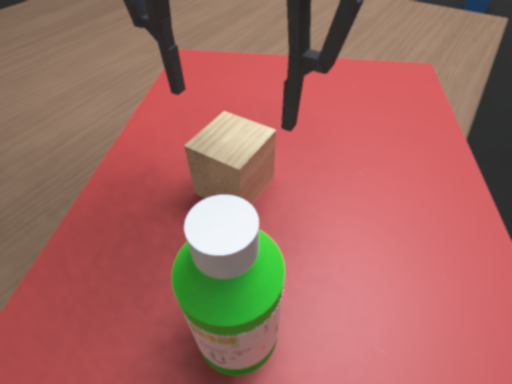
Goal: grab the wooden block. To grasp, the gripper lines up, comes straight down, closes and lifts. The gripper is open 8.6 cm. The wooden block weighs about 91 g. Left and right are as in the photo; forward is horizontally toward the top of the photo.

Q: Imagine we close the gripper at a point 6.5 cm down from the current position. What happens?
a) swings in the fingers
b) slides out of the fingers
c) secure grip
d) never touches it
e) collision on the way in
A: c
